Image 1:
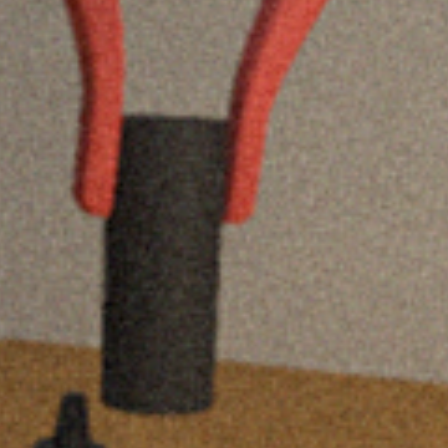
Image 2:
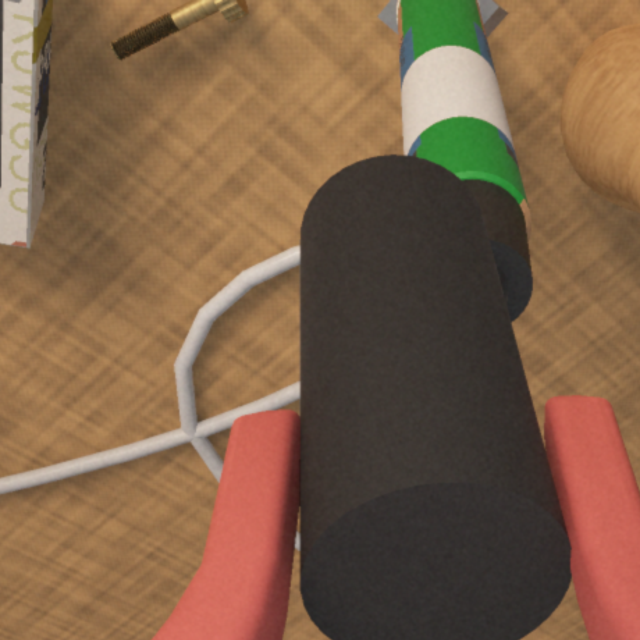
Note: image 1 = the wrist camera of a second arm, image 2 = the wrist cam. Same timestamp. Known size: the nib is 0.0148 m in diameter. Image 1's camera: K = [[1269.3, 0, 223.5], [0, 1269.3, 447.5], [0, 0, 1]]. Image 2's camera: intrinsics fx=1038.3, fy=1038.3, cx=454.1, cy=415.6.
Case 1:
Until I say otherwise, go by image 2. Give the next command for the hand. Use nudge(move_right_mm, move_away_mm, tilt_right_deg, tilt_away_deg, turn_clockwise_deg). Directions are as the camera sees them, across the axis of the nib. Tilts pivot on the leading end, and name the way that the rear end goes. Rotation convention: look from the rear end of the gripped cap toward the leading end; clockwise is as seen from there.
nudge(9.0, 14.3, -3, -2, 0)
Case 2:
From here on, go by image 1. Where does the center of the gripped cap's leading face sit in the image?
(156, 402)
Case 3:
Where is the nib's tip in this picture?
(75, 394)
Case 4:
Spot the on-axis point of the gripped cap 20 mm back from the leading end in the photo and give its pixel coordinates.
(160, 283)
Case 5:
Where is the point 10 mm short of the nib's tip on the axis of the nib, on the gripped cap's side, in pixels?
(79, 338)
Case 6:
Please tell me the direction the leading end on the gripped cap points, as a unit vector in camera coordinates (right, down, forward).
[-0.05, 0.96, 0.28]
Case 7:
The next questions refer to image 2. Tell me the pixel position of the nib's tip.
(484, 332)
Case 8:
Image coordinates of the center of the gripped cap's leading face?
(393, 238)
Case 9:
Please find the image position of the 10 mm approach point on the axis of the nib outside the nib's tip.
(492, 384)
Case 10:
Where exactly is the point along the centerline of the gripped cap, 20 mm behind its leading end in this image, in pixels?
(408, 354)
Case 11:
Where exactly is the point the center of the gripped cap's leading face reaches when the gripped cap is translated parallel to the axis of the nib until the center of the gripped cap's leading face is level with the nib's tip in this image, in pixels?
(393, 227)
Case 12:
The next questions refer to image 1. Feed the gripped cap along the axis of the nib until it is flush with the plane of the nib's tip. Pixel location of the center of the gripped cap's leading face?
(155, 416)
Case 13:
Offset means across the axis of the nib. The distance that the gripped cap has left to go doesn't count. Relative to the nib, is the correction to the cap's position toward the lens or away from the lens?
Away from the lens
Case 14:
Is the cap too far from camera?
No
